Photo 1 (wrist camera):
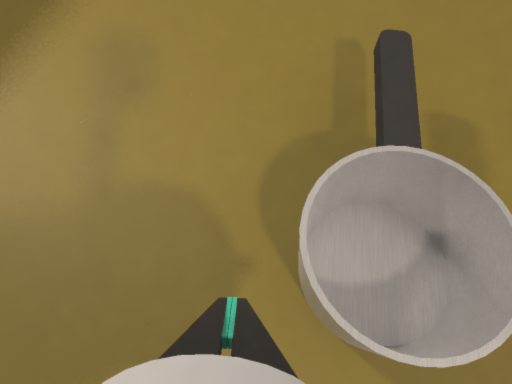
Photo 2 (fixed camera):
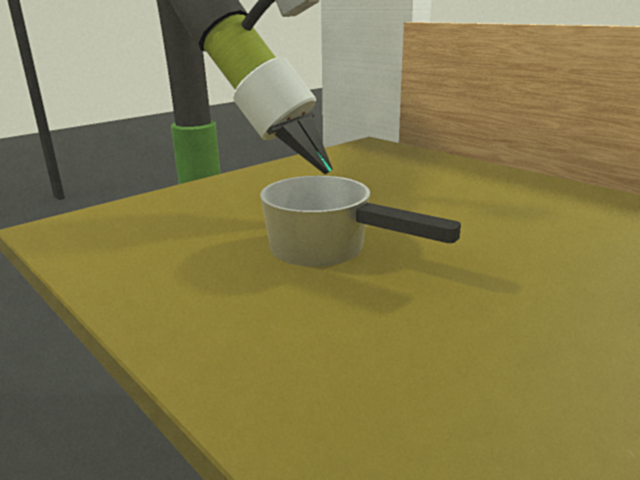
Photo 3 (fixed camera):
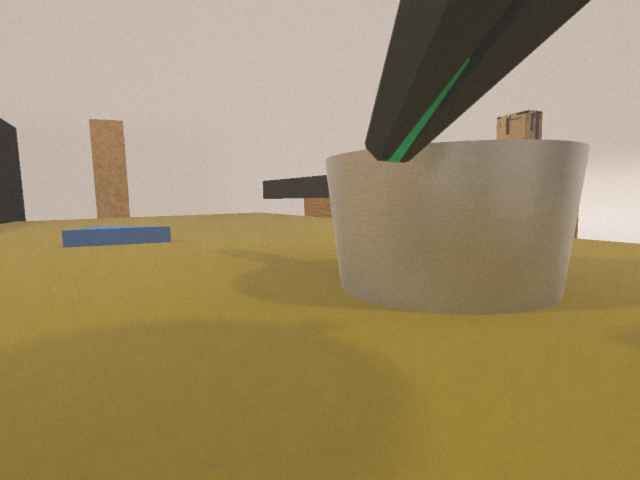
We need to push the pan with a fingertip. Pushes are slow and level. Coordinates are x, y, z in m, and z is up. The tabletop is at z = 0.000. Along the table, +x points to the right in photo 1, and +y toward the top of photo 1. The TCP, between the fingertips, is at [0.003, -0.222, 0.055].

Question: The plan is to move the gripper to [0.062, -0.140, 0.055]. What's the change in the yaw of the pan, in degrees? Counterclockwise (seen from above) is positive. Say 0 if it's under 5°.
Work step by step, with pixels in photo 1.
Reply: The push goes from [232, 302] to [337, 157].
In photo 1, it goes mostly up.
The center of mass is at [386, 248]. Projected to the push's height, it's at [405, 233].
The push's line passes left of the center of mass.
Pushing up, left of the center of mass, turns it clockwise.
Answer: -36

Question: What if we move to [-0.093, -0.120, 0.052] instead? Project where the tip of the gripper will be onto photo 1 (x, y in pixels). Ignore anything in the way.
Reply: [81, 129]

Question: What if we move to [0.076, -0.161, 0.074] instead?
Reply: [376, 173]

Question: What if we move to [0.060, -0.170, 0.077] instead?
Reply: [348, 187]
